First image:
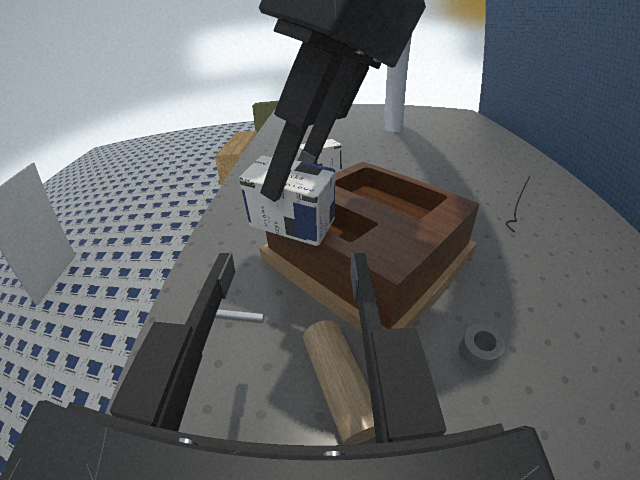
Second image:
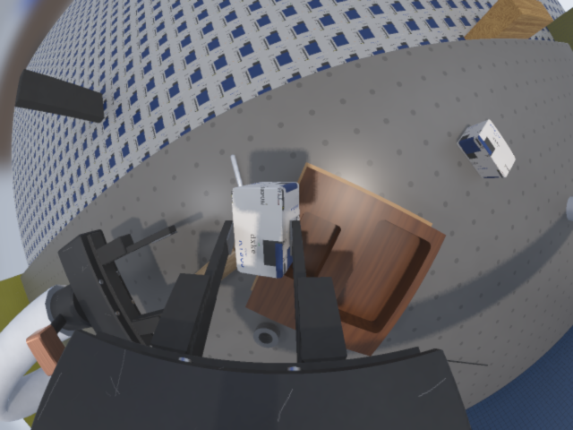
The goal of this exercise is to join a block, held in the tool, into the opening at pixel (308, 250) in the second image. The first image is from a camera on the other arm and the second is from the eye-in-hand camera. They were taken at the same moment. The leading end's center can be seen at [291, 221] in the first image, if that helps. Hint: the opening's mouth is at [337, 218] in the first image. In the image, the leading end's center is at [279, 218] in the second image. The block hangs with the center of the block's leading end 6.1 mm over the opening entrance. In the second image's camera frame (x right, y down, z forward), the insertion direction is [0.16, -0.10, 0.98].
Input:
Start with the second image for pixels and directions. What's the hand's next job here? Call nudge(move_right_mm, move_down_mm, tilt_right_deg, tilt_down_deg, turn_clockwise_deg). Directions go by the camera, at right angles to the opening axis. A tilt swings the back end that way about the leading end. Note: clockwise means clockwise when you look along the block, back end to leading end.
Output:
nudge(23.4, 27.3, 9, -6, 23)

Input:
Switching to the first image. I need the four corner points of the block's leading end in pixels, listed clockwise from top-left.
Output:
[269, 200], [334, 217], [318, 246], [248, 225]

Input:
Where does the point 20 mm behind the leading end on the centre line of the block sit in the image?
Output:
[289, 200]

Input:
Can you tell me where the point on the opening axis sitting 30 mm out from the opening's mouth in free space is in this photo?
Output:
[336, 184]

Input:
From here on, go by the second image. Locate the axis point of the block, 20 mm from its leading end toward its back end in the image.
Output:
[270, 224]

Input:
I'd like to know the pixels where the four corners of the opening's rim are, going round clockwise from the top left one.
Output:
[304, 210], [342, 227], [311, 287], [276, 271]

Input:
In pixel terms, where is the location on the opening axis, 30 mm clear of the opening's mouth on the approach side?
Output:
[306, 262]

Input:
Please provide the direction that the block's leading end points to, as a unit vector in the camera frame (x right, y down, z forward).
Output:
[0.30, -0.20, 0.93]

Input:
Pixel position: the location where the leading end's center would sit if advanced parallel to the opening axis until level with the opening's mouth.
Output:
[280, 217]

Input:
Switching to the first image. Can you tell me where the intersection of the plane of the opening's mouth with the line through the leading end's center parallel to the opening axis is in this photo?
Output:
[292, 228]

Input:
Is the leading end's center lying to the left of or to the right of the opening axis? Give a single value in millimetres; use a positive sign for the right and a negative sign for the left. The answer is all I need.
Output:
-34.7

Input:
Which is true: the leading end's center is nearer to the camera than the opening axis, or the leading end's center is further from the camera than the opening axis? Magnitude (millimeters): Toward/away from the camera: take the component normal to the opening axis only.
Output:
9.5 mm nearer

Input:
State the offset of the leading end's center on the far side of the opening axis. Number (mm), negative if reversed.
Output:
-9.5
